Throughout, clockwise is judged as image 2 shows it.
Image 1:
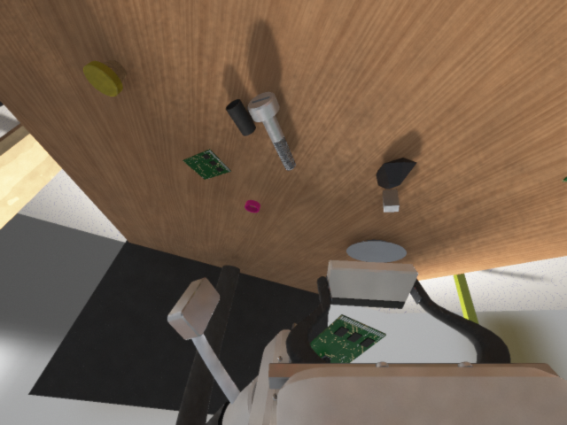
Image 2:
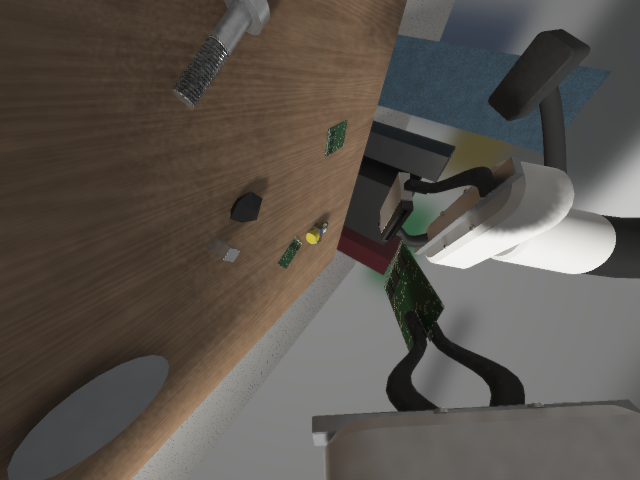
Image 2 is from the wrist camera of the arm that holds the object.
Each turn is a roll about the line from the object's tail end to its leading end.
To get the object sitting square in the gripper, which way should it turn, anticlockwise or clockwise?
anticlockwise
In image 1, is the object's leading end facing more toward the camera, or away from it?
toward
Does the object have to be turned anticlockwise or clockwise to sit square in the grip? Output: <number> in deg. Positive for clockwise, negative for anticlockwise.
-9
